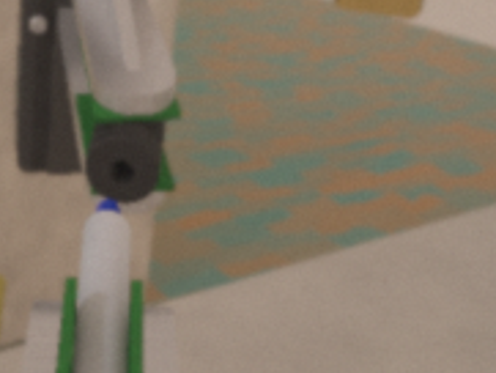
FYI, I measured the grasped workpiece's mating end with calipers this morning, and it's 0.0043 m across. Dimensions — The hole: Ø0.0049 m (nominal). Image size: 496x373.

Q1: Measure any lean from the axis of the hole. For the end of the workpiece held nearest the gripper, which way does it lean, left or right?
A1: right
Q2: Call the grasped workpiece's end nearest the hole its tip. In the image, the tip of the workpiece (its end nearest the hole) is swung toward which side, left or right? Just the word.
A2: left
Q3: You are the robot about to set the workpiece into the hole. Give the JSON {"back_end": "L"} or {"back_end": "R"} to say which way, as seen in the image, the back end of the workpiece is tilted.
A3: {"back_end": "R"}
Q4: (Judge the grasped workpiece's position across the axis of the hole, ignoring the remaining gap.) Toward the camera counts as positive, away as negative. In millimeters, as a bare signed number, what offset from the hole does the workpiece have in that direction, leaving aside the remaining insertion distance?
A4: 1.3
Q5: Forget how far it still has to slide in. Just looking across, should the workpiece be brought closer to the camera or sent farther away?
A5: farther away
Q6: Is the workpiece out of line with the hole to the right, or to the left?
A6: left
